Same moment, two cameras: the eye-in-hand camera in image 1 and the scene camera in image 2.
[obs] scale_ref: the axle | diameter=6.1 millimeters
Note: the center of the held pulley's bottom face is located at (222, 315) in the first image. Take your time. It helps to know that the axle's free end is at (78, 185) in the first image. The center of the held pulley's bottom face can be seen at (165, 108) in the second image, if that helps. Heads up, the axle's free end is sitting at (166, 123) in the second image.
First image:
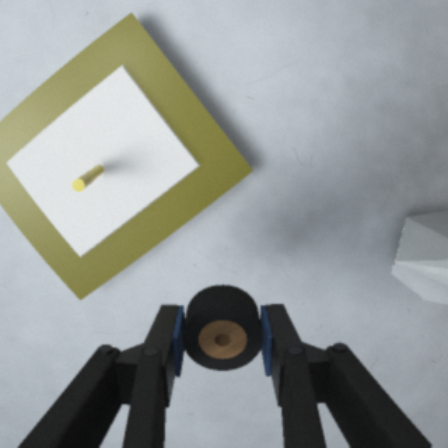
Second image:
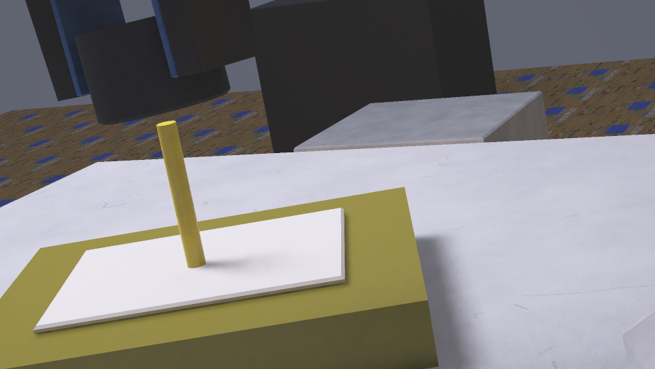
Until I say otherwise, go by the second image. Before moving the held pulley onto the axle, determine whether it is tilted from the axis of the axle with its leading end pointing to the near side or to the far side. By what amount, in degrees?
6° to the near side
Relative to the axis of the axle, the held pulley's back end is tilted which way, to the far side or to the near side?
Far side
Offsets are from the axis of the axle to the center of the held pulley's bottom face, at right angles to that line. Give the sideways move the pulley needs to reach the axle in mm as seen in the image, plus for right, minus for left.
-0.7 mm
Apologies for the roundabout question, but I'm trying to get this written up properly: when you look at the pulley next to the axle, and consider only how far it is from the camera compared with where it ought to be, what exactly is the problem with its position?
It's too close to the camera
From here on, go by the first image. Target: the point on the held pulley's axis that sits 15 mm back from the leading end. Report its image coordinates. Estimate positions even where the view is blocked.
(222, 332)
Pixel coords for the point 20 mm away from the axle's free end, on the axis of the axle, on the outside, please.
(66, 195)
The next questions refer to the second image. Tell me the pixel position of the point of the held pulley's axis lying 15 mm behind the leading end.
(148, 45)
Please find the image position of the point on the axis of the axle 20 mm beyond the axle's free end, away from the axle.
(152, 59)
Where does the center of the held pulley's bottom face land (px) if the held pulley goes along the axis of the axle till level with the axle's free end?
(182, 184)
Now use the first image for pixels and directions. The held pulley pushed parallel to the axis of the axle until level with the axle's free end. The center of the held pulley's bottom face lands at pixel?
(218, 296)
